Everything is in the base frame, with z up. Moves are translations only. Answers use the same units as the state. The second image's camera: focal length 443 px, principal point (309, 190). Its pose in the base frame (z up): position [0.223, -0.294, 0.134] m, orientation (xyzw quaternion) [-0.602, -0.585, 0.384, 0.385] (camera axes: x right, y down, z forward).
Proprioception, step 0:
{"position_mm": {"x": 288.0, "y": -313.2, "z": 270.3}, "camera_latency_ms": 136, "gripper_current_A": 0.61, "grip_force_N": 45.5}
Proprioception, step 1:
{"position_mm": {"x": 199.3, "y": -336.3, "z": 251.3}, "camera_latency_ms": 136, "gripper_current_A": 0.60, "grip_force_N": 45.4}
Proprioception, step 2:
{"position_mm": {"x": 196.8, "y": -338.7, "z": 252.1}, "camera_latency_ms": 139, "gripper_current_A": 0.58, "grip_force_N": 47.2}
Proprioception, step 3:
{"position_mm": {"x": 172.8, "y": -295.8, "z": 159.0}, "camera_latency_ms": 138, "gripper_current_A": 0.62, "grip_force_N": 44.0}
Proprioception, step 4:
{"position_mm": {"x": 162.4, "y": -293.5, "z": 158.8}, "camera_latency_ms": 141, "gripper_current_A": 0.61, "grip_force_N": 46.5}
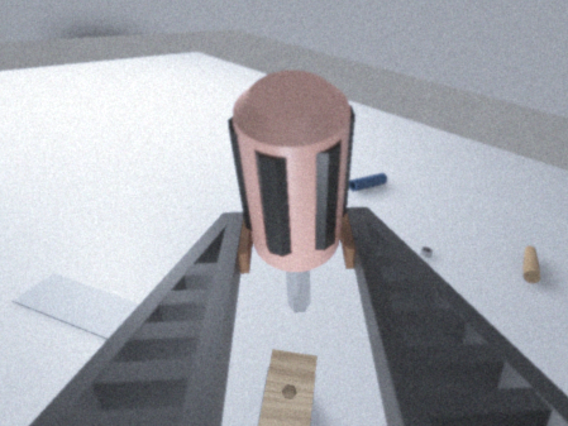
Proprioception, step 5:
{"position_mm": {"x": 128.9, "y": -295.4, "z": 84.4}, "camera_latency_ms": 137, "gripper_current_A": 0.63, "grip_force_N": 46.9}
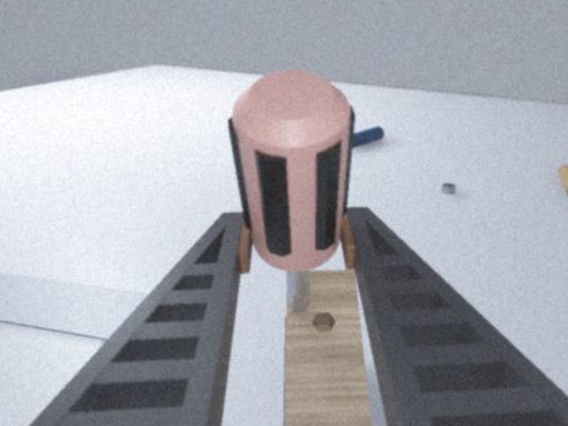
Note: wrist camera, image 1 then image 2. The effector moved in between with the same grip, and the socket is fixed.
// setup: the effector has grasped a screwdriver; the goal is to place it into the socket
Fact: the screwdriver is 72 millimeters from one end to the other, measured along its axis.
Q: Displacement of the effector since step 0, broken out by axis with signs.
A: {"x": -159.1, "y": 17.8, "z": -185.9}

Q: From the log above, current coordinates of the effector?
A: {"x": 128.9, "y": -295.4, "z": 84.4}

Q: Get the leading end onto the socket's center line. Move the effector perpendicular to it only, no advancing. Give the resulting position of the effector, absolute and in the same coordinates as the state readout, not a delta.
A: {"x": 134.1, "y": -288.6, "z": 82.2}
